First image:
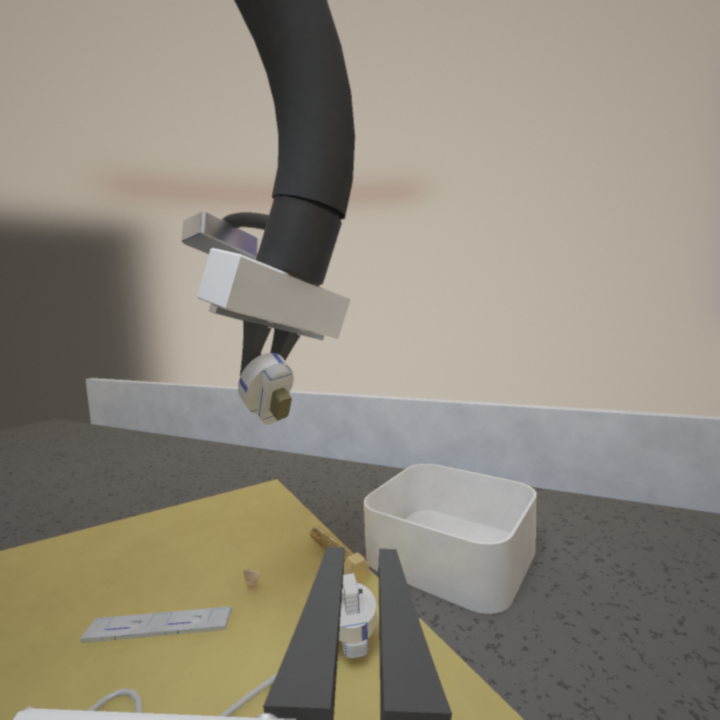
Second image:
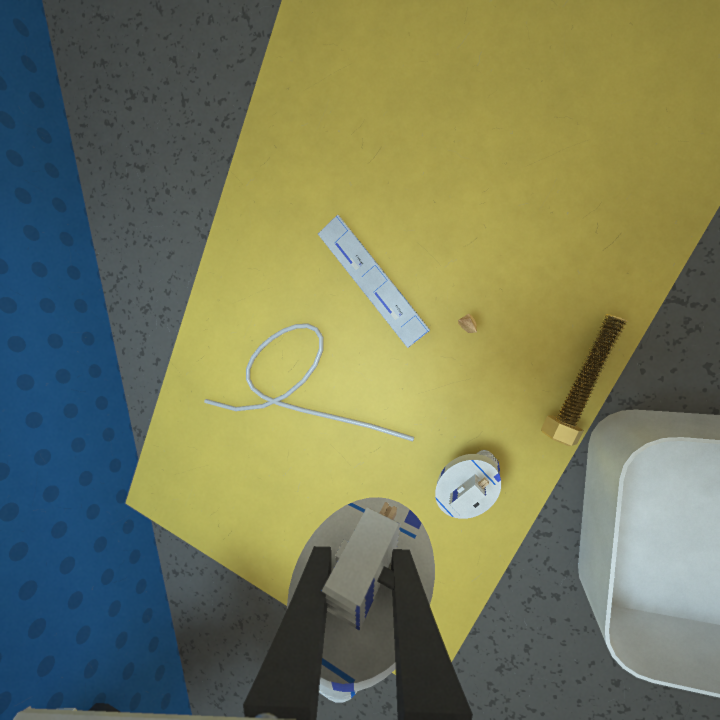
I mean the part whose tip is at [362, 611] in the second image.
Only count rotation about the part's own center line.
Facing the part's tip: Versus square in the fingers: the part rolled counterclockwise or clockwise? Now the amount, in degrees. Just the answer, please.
26.1 degrees counterclockwise
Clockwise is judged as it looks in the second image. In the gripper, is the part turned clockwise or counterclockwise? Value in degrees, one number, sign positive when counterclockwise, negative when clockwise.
-26.1
